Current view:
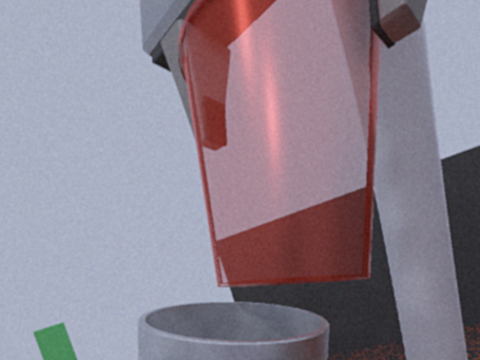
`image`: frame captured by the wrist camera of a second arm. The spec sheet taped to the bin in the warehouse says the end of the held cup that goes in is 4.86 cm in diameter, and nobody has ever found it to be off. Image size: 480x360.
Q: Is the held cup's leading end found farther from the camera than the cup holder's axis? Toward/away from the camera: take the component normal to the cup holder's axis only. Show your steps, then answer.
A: Tip at [290, 282], cup holder at [233, 316]
Gap along the axis ≈ 10.6 mm
Pushed straight in, it lands at [288, 314]
Its miss has a component of 4.4 px farther from the camera
Scale that way ≈ 0.61 px/mm
Offset = 4.4 / 0.61 = 7.2 mm
=> Yes
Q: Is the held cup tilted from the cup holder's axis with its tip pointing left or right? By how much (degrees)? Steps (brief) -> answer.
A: Tip at [290, 282]
50 mm back along its center line: [282, 132]
If it were straight, that would be at [297, 123]
The difference has a component of 14.3 px left
At about 3.14 px/mm, that's 14.3 / 3.14 = 4.6 mm
Its tail end leans asin(4.6 / 50) = 5° that way, so its tip points right
=> Right, 5°
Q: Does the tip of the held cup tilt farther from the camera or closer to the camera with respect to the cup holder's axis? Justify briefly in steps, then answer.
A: Tip at [290, 282]
50 mm back along its center line: [282, 132]
If it were straight, that would be at [297, 123]
The difference has a component of 7.5 px farther from the camera
At about 1.26 px/mm, that's 7.5 / 1.26 = 6.0 mm
Its tail end leans asin(6.0 / 50) = 7° that way, so its tip points closer to the camera
=> Closer
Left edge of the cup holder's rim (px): [150, 312]
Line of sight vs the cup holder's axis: 78°
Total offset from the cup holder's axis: 19.4 mm
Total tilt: 9°
